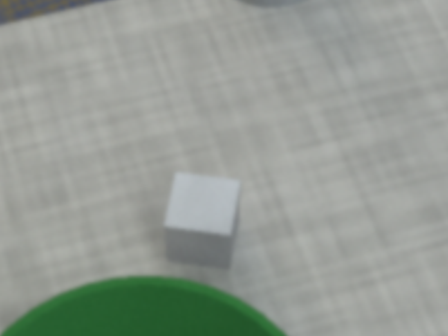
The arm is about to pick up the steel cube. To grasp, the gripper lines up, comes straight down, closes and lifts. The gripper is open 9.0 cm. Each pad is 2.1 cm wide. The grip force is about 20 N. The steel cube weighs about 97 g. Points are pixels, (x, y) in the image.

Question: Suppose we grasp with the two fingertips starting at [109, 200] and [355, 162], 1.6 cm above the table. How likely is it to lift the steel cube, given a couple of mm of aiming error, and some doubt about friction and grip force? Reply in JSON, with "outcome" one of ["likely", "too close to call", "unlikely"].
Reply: {"outcome": "too close to call"}
